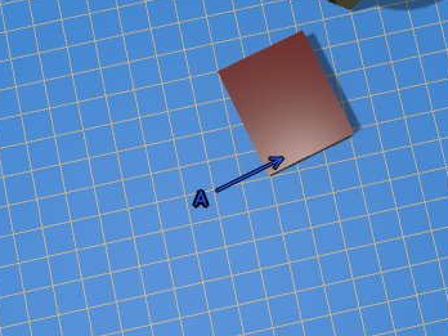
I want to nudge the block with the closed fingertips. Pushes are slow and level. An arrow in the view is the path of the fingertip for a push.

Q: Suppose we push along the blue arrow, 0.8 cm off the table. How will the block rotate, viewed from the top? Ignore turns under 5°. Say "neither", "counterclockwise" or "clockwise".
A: counterclockwise
